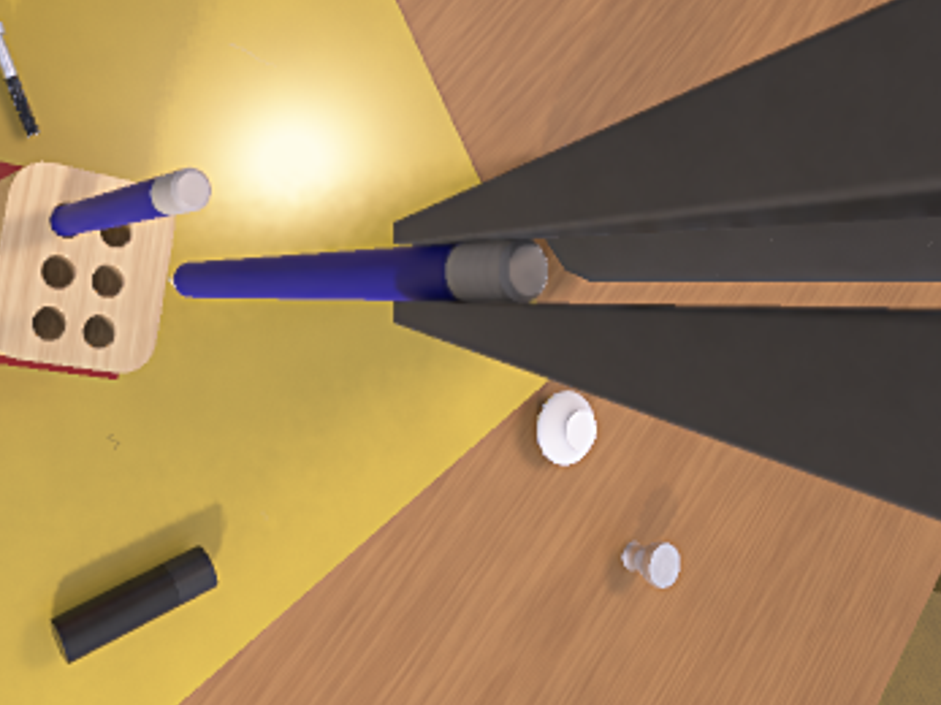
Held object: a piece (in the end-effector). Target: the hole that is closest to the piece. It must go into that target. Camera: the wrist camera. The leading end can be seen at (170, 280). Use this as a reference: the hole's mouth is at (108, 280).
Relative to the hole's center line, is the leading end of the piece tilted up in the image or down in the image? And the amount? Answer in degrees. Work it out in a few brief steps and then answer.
Leading end at (170, 280)
50 mm back along its center line: (255, 277)
If it were straight, that would be at (255, 277)
The difference has a component of 0.0 px up in the image
At about 4.62 px/mm, that's 0.0 / 4.62 = 0.0 mm
Its back end leans asin(0.0 / 50) = 0° that way
Answer: 0 degrees
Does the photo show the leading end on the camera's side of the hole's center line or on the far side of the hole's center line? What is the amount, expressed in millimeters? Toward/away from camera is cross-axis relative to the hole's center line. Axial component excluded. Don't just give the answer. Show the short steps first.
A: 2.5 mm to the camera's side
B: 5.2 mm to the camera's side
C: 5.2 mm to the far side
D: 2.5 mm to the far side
Leading end at (170, 280), hole at (108, 280)
Gap along the axis ≈ 36.9 mm
Pushed straight in, it lands at (125, 281)
Its miss has a component of 16.9 px away from the camera
Scale that way ≈ 3.22 px/mm
Offset = 16.9 / 3.22 = 5.2 mm
Answer: C
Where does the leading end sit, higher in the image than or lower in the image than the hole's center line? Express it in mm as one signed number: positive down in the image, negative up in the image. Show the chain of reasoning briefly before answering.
Leading end at (170, 280), hole at (108, 280)
Gap along the axis ≈ 36.9 mm
Pushed straight in, it lands at (125, 281)
Its miss has a component of 1.5 px down in the image
Scale that way ≈ 3.35 px/mm
Offset = 1.5 / 3.35 = 0.4 mm
Answer: 0.4
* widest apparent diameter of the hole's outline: 33 px
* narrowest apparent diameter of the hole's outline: 32 px
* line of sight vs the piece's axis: 22 degrees
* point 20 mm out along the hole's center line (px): (130, 279)
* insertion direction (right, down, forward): [-0.45, 0.02, 0.89]
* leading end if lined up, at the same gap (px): (151, 279)
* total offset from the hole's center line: 5.3 mm
